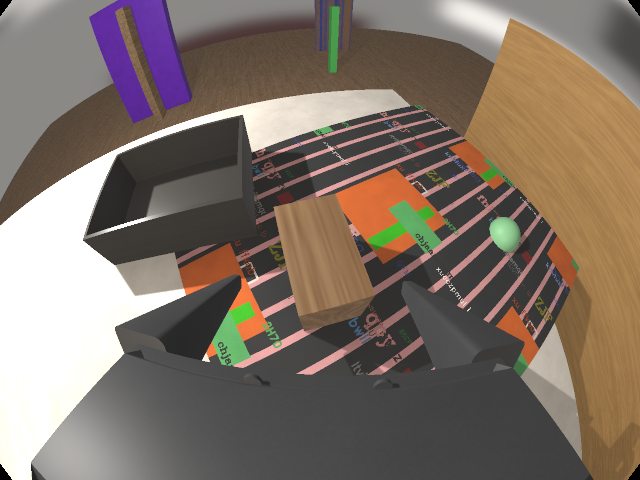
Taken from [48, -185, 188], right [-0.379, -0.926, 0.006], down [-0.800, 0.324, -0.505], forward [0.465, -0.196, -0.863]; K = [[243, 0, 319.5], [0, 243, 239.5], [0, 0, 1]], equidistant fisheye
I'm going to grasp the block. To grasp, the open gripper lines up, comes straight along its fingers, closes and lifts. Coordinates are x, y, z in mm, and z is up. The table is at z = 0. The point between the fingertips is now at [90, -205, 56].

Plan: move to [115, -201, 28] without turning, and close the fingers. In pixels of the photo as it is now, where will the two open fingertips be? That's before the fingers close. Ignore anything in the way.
[239, 266] and [369, 271]

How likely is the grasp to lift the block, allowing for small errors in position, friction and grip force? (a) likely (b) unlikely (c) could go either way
a
